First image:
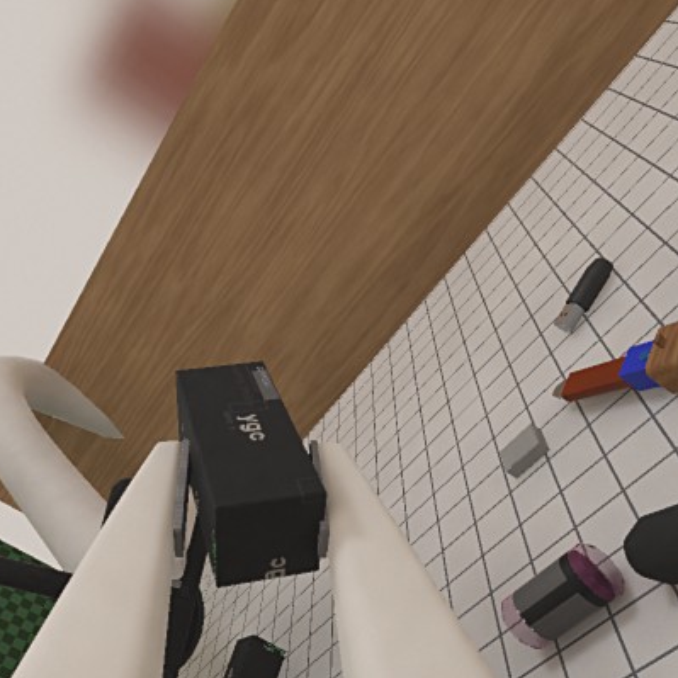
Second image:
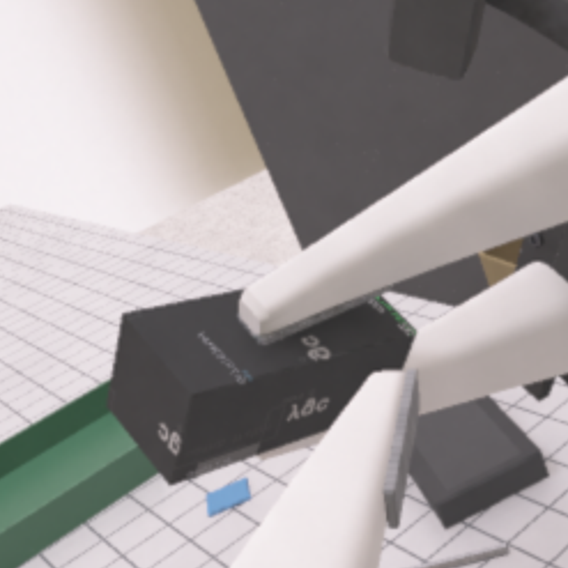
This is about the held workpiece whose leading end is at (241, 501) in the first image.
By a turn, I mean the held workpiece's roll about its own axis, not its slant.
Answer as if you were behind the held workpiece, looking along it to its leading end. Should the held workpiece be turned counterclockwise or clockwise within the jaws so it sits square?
Clockwise
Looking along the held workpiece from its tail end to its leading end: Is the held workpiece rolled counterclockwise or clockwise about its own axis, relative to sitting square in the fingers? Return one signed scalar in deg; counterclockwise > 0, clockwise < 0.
13
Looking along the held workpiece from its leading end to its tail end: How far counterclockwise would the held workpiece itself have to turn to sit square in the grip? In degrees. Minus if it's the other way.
13
